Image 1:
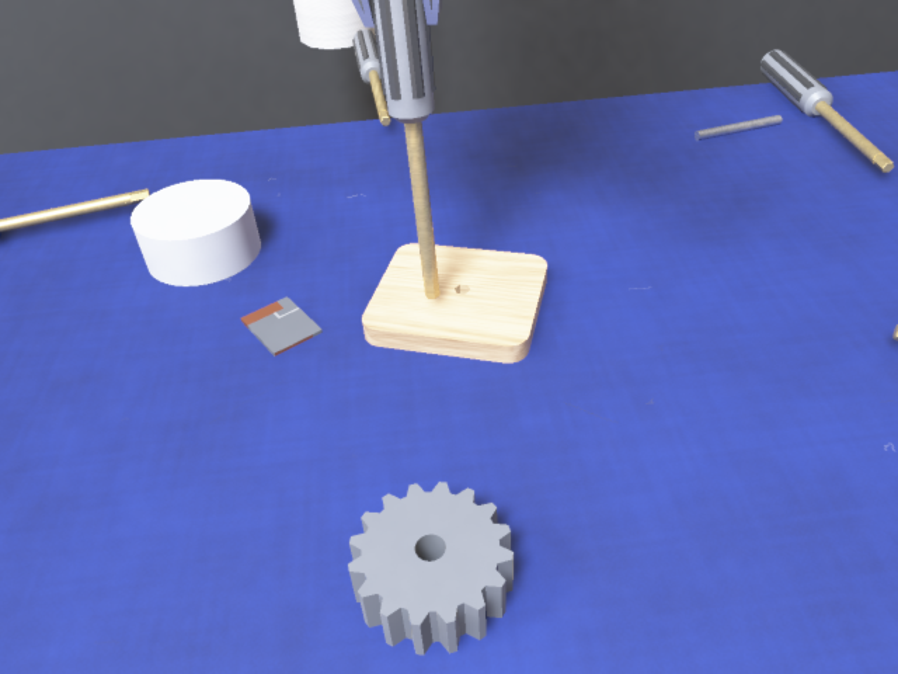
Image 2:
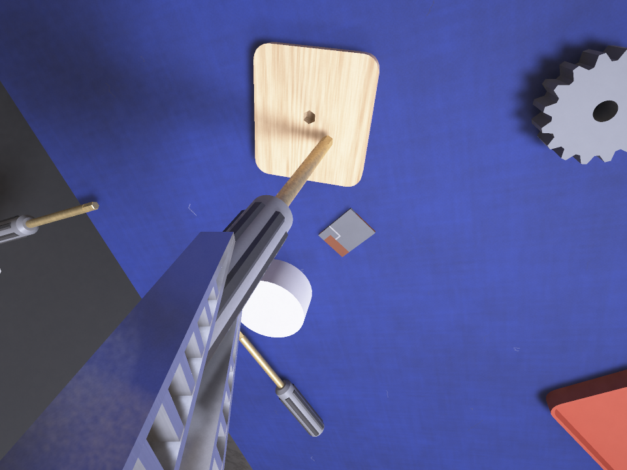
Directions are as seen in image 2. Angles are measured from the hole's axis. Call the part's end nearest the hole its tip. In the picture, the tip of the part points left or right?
right
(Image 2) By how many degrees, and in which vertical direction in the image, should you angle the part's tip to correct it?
3° down
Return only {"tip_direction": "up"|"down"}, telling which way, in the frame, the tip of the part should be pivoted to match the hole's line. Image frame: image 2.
{"tip_direction": "down"}
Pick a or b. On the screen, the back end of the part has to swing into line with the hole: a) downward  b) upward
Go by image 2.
b
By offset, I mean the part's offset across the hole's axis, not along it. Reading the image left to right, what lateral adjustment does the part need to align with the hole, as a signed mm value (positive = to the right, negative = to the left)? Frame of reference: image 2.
-12 mm
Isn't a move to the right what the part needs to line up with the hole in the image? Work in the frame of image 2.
No
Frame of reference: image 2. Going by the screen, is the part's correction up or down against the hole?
The correction is up on the screen.
